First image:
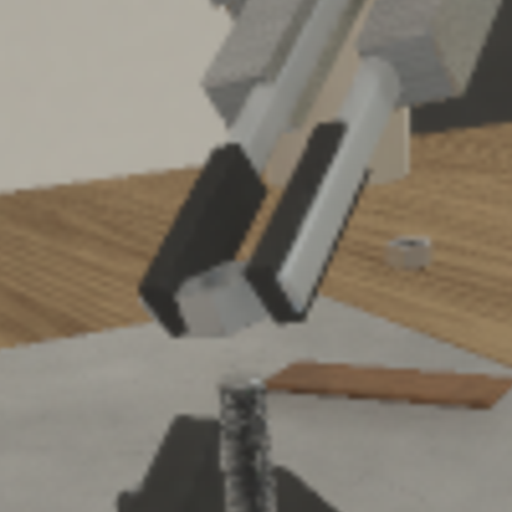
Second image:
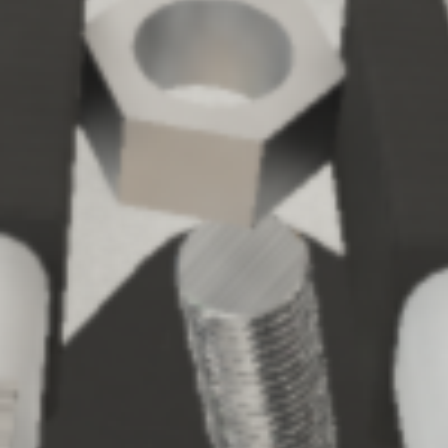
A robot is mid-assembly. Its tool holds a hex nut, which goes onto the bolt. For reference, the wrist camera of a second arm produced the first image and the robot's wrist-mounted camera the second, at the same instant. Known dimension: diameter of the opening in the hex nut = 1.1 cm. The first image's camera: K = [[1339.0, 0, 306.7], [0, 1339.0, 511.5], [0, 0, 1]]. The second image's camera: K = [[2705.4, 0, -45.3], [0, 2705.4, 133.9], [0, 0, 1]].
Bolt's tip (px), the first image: [240, 377]
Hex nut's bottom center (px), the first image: [235, 319]
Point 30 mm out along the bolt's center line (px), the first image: [228, 221]
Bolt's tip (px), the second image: [241, 261]
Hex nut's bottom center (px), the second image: [203, 139]
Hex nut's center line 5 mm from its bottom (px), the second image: [209, 87]
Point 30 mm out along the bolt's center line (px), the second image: [196, 9]
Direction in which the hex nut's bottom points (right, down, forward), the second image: [-0.02, 0.72, 0.70]
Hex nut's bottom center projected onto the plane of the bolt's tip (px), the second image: [221, 235]
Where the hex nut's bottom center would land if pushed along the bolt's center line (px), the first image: [240, 382]

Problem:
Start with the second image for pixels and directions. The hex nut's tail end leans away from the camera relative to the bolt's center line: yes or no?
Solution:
Yes

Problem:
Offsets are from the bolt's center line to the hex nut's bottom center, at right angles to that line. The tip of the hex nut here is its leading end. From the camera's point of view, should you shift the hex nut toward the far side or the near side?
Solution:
The near side

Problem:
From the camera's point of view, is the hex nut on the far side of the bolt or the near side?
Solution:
The far side

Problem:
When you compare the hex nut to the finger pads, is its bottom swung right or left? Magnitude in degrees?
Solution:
0.0 degrees

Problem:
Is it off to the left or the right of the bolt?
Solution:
left

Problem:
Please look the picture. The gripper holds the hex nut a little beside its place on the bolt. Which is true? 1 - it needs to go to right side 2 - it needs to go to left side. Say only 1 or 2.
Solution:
1

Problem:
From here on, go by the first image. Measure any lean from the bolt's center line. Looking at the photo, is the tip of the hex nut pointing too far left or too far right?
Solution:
It's pointing too far right.

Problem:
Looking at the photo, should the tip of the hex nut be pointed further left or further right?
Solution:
It should be pointed further left.
